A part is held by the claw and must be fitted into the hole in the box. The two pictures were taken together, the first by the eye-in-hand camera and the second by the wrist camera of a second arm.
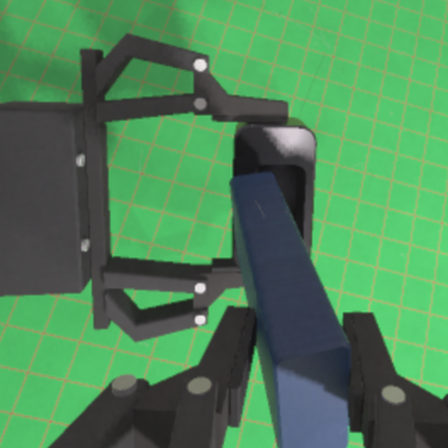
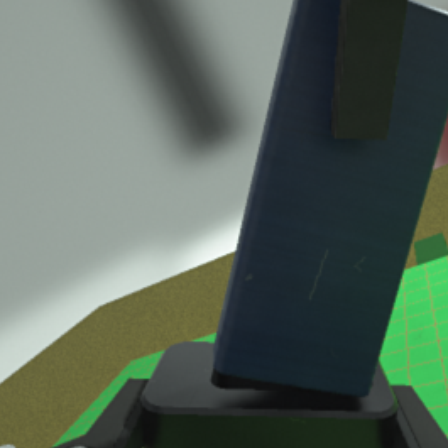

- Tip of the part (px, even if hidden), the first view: (254, 215)
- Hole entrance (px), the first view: (279, 213)
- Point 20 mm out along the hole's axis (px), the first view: (282, 231)
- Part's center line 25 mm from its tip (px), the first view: (265, 251)
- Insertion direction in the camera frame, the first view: [-0.14, -0.19, 0.97]
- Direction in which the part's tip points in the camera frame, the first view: [-0.27, -0.39, 0.88]
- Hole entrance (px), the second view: (290, 368)
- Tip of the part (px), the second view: (288, 371)
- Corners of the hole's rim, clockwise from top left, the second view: (218, 346), (360, 350), (376, 393), (208, 388)
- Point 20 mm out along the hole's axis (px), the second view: (293, 300)
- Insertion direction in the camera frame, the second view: [-0.03, 0.96, 0.28]
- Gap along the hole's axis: 5.3 mm
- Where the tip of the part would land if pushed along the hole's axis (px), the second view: (287, 389)
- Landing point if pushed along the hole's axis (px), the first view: (254, 211)

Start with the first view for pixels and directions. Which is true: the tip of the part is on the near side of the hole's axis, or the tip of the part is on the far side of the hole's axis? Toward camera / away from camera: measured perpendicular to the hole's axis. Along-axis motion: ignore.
Near side

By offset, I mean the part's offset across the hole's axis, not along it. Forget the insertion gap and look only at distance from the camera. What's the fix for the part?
Move it away from the camera.

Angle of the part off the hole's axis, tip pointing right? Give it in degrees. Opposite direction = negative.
-6.4

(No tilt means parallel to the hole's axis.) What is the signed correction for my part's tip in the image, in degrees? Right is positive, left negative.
6.4°

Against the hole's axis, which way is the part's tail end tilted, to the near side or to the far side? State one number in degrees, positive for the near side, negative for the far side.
-13.3

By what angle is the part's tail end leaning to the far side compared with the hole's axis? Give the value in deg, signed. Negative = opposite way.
+13.3

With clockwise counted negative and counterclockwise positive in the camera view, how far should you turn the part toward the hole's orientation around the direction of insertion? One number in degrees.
-6.7°

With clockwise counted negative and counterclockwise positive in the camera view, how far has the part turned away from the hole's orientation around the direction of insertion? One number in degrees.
+6.7°

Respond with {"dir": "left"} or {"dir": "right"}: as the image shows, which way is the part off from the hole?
{"dir": "left"}

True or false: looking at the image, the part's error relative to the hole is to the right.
False

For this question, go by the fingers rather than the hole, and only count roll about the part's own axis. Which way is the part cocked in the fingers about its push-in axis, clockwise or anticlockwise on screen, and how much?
anticlockwise, 4.0°

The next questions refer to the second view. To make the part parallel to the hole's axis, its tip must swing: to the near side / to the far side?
Far side

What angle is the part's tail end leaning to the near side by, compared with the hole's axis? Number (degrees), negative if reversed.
-9.1

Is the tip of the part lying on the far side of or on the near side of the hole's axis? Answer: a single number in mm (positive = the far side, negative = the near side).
-10.3

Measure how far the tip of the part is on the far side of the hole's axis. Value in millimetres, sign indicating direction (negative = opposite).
-10.3
